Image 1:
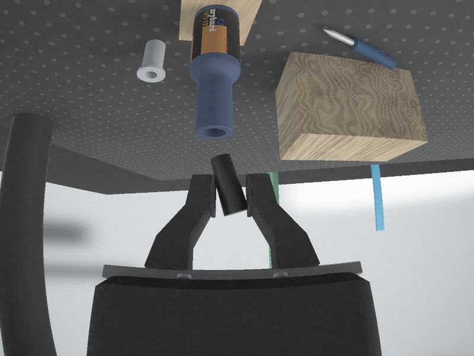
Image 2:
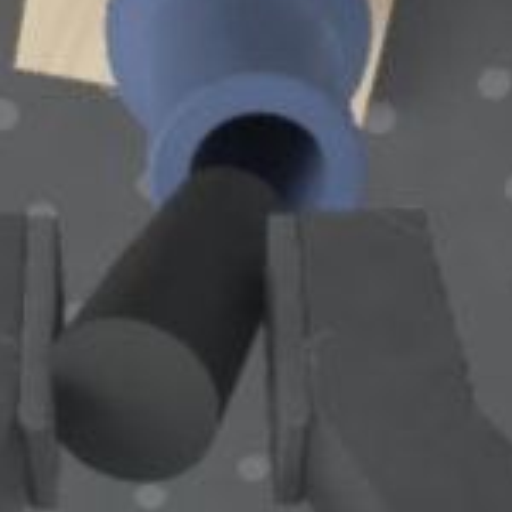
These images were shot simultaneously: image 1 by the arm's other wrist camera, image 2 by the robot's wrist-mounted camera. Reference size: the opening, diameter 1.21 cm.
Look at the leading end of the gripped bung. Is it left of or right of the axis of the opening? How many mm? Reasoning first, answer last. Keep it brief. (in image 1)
Tip at (220, 157), opening at (213, 133)
Gap along the axis ≈ 12.5 mm
Pushed straight in, it lands at (220, 133)
Its miss has a component of 6.3 px right
Scale that way ≈ 1.98 px/mm
Offset = 6.3 / 1.98 = 3.2 mm
=> 3.2 mm right
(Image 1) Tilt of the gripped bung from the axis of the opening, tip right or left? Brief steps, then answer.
Tip at (220, 157)
20 mm back along its center line: (231, 196)
If it were straight, that would be at (220, 198)
The difference has a component of 11.3 px right
At about 2.09 px/mm, that's 11.3 / 2.09 = 5.4 mm
Its rear end leans asin(5.4 / 20) = 16° that way, so its tip points left
=> Left
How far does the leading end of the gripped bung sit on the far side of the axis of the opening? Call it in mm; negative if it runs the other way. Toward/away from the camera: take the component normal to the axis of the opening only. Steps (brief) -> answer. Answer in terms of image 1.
Image 1: tip at (220, 157), opening at (213, 133)
Image 2: tip at (227, 226), opening at (258, 177)
Let g be the gap along the axis, d the offset away from image 1's camera, and s the offset to the right in image 1
s ≈ 3.2 mm
In image 1 it looks 12.1 mm out along the axis: 0.93 g + 0.36 d = 12.1
In image 2 it looks 3.5 mm out along the axis: 0.4 g - 0.9 d - 0.17 s = 3.5
Solving: g = 12.6 mm, d = 1.1 mm
=> 1.1
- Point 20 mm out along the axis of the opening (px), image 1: (213, 172)
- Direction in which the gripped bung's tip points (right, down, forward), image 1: [-0.29, -0.94, 0.18]
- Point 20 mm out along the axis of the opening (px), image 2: (272, 281)
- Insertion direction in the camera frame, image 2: [-0.03, -0.43, 0.90]
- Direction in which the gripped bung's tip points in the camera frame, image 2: [0.24, -0.42, 0.88]
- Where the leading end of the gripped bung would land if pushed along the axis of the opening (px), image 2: (221, 164)
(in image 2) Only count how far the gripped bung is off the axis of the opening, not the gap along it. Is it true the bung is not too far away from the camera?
Yes
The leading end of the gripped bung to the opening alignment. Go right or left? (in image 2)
Right
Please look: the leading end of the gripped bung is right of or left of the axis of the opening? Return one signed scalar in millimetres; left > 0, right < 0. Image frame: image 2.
3.0
